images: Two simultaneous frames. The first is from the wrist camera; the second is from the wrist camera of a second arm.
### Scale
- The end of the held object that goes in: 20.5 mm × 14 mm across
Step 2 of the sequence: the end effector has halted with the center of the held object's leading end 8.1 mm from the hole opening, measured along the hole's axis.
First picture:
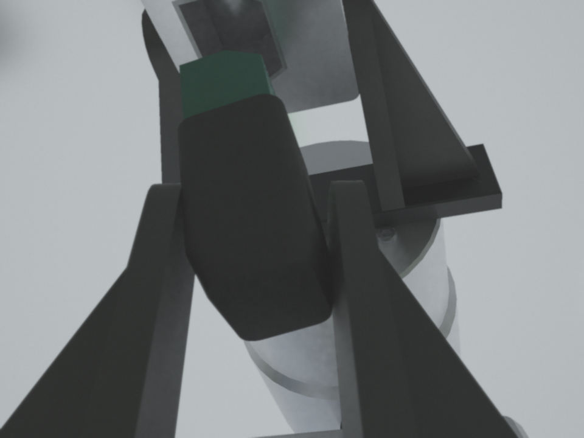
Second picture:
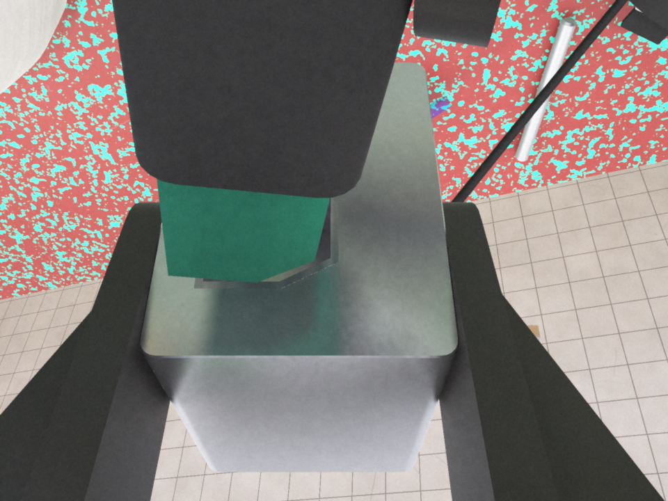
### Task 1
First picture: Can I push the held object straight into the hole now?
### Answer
Not yet. Swing the held object's rear end 8° left and 3° away from the camera, pivoting on its leading end. Move the held object 0.6 mm left and 5.3 mm toward the camera. Then guide it straight in.

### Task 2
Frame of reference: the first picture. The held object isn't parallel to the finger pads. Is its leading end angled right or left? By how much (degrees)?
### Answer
Left, 9°

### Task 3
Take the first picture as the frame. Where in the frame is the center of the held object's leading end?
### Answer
[236, 95]

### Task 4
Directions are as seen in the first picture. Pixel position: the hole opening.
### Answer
[236, 44]

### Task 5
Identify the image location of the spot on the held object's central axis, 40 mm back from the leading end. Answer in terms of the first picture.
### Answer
[267, 275]

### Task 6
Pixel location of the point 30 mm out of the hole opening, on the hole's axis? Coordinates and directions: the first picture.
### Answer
[228, 164]

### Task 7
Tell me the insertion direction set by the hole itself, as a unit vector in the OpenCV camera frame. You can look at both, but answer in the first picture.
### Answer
[-0.02, -0.80, 0.59]

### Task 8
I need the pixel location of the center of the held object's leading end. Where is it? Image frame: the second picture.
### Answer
[250, 199]

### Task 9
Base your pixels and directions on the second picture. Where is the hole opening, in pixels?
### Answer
[271, 208]

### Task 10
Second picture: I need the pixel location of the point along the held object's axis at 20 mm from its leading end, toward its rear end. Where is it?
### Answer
[261, 44]

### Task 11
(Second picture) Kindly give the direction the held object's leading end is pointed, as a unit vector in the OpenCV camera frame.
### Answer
[-0.15, 0.55, 0.82]

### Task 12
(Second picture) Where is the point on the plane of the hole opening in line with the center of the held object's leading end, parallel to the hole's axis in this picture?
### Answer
[257, 243]

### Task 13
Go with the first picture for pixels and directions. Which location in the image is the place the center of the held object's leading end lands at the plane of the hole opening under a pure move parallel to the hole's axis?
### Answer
[238, 67]

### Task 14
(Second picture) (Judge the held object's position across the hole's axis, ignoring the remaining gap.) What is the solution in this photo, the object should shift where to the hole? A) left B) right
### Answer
B

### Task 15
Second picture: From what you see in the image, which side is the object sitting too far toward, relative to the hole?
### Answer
The left

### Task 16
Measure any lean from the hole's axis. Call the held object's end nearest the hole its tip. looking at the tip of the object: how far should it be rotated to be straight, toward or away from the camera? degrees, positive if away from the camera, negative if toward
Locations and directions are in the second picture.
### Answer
-2°

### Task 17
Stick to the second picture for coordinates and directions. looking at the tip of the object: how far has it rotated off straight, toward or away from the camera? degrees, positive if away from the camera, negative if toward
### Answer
+2°
